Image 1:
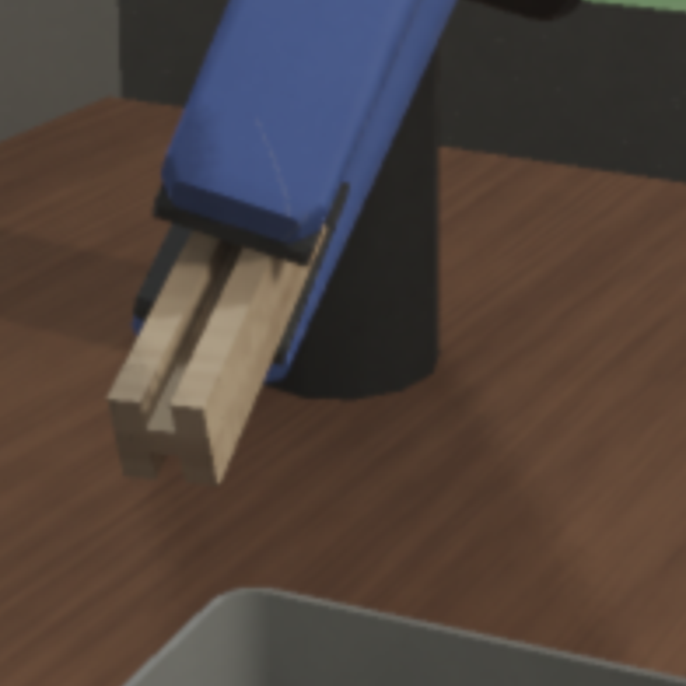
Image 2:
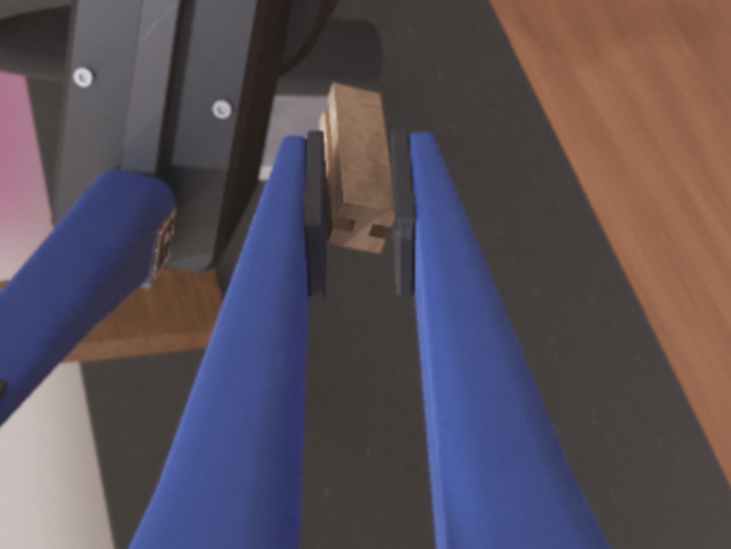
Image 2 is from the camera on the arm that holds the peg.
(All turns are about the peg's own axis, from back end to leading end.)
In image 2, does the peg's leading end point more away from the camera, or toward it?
Away
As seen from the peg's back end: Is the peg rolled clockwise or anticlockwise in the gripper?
Clockwise
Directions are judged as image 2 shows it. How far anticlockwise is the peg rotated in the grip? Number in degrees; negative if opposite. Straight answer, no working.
-19
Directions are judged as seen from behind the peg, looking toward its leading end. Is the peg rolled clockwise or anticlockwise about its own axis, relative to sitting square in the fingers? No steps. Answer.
Clockwise
